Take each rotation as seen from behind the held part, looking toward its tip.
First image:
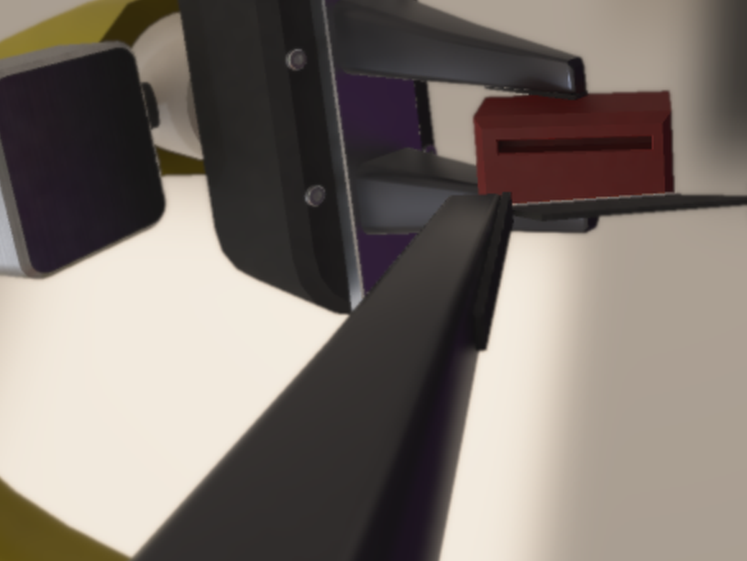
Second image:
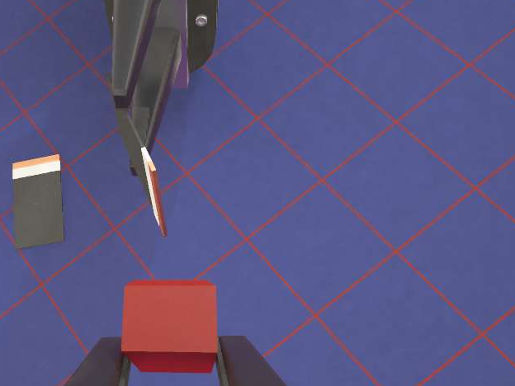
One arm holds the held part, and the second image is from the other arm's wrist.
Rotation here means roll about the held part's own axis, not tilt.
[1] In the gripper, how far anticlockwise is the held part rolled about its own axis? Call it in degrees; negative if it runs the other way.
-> 2
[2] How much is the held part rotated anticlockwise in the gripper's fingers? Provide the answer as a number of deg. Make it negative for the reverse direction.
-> 2
